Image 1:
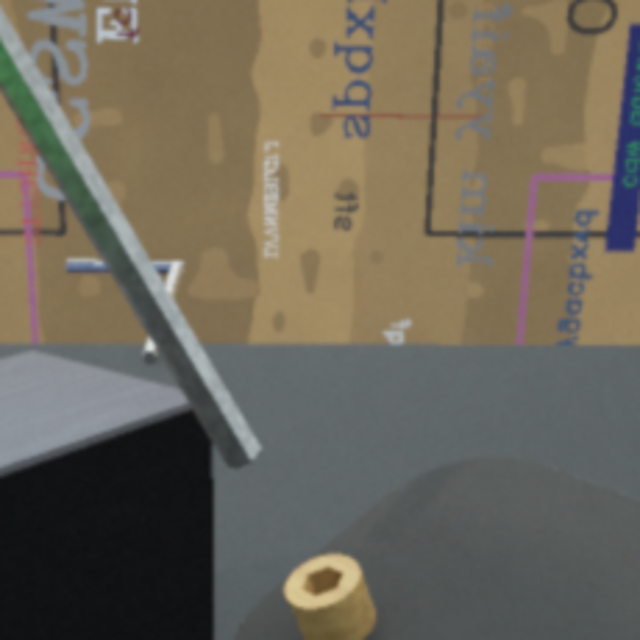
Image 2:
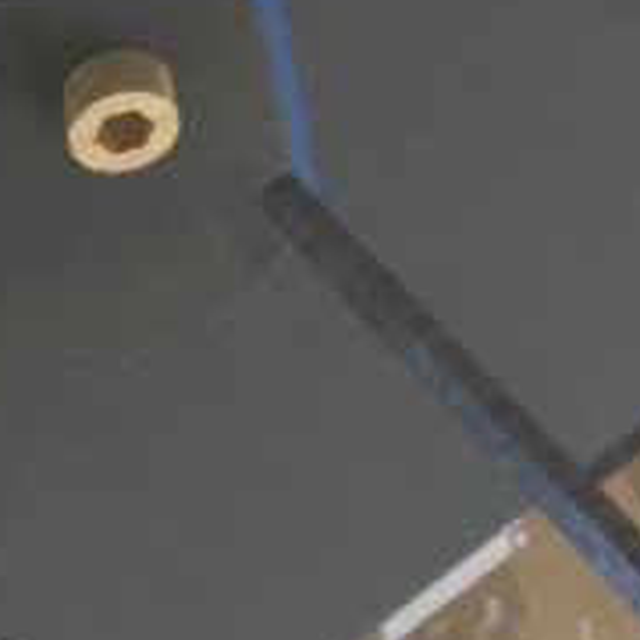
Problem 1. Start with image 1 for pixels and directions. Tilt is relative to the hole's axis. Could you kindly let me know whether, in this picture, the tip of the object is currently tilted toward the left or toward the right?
The tip is tilted toward the right.

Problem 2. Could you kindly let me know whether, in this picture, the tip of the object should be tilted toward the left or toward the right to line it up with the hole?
The tip should be tilted toward the left.

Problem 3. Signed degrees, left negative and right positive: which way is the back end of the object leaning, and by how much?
-9°

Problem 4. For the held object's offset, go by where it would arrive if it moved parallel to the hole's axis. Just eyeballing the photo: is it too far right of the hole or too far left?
It's too far left.

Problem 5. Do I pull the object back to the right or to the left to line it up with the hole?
right

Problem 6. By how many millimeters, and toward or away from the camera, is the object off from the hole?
7.2 mm away from the camera.

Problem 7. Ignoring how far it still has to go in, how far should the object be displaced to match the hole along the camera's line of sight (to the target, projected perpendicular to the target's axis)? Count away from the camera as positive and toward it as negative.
-7.2 mm

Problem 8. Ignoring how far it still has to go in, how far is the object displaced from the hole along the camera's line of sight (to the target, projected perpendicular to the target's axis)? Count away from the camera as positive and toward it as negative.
+7.2 mm

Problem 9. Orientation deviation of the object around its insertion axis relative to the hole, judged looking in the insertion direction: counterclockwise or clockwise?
clockwise

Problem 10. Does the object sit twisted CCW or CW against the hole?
It sits twisted 9° CW.

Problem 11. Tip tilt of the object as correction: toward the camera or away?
As correction, the tip should be tilted 14° away from the camera.

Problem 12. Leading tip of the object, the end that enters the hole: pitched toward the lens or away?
Toward the lens

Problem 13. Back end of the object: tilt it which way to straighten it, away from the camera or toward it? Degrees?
Toward the camera, 14°
